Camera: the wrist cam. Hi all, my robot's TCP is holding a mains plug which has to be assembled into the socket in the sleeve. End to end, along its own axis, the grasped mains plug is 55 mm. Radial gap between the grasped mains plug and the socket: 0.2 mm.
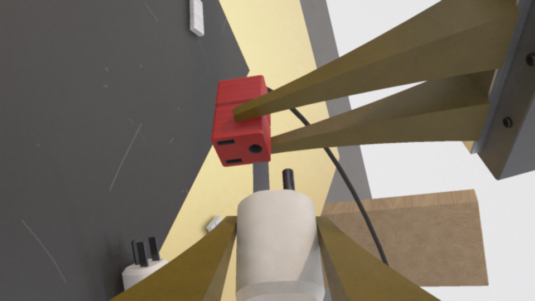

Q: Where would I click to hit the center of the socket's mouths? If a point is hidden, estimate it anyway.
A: x=241, y=150
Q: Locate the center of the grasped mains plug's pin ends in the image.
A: x=273, y=171
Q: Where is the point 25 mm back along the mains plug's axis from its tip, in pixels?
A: x=276, y=225
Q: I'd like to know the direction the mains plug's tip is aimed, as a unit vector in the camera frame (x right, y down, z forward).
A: [-0.04, -0.76, 0.65]
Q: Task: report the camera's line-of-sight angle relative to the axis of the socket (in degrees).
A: 51
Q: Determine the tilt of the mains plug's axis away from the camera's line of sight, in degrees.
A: 53
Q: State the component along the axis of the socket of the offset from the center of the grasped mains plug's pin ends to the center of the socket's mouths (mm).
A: 8.3
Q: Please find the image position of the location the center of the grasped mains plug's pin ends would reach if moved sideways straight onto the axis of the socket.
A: x=240, y=166
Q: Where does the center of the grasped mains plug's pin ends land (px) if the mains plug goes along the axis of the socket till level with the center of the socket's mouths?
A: x=273, y=155
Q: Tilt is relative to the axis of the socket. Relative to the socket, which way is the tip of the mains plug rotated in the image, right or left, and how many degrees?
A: Left, 2 degrees
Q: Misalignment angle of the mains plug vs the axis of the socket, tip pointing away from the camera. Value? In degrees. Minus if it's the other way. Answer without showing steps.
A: +1
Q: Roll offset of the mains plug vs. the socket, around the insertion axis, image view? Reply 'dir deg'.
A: cw 10
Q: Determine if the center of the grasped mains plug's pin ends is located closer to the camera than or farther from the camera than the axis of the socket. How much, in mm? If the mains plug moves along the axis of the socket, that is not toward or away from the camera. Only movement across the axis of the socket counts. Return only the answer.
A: 2.8 mm farther
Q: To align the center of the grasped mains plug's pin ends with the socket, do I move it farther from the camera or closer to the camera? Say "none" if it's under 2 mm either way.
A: closer
